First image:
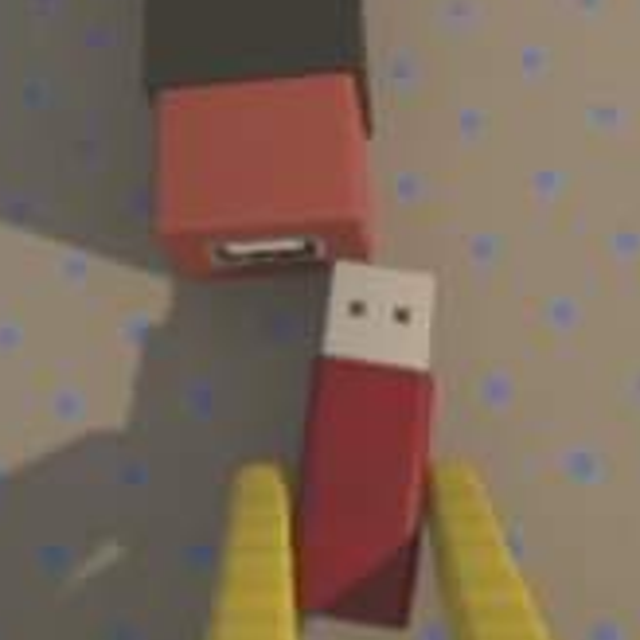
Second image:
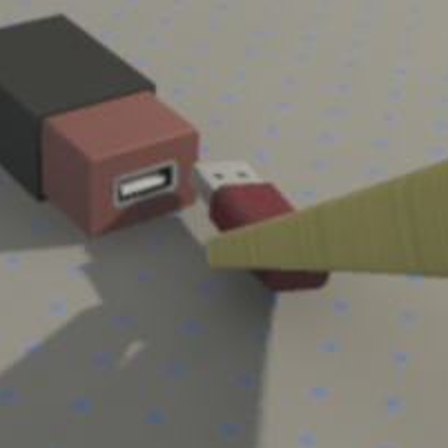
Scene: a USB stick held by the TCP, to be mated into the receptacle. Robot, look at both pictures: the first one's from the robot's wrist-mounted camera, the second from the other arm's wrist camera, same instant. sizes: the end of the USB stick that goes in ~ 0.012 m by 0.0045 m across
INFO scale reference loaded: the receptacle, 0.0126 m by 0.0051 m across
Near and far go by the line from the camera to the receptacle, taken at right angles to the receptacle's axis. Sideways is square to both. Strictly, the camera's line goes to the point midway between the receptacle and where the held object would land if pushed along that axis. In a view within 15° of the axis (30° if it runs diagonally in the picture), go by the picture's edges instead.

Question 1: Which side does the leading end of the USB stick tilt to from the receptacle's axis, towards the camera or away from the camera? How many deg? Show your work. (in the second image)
If it were straight, the USB stick would be seen about 45° from end-on
It's seen about 39° from end-on
Its tail end leans 45 - 39 = 6° towards the camera, so its leading end points away from the camera
So: Away, 6°
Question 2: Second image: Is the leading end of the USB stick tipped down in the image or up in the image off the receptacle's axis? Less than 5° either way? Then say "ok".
Up
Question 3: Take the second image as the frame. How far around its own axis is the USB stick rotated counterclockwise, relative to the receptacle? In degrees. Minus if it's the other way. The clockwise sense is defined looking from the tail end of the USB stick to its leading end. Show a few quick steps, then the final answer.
Across its leading end, its midline runs from (189, 172) to (243, 170)
Matched to the receptacle, that would run from (189, 176) to (243, 165)
So it's rolled about 10° clockwise
So: -10
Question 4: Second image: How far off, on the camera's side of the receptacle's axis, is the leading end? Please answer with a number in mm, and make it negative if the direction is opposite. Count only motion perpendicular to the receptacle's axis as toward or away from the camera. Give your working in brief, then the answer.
The second image: leading end at (216, 171), receptacle at (145, 183)
The first image: leading end at (382, 271), receptacle at (265, 251)
Let g be the gap along the axis, d the offset away from the second image's camera, and s the offset downward in the second image
s ≈ -10.8 mm
In the second image it looks 9.3 mm out along the axis: 0.68 g + 0.73 d + 0.02 s = 9.3
In the first image it looks 2.8 mm out along the axis: 0.93 g + 0.23 d + 0.28 s = 2.8
Solving: g = 3.9 mm, d = 9.4 mm
So: -9.4
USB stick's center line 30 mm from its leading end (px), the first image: (354, 534)
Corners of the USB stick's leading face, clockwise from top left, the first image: (334, 258), (434, 273), (429, 284), (332, 269)
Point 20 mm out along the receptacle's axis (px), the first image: (269, 414)
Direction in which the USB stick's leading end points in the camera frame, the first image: [0.16, -0.86, 0.49]
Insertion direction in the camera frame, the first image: [-0.01, -0.85, 0.52]
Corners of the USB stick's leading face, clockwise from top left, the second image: (191, 162), (245, 160), (240, 180), (187, 182)
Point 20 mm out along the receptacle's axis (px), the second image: (200, 230)
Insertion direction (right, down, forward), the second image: [-0.62, -0.39, 0.69]
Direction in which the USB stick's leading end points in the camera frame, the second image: [-0.47, -0.43, 0.77]
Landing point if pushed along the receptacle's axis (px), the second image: (206, 163)
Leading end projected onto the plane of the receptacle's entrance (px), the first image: (380, 241)
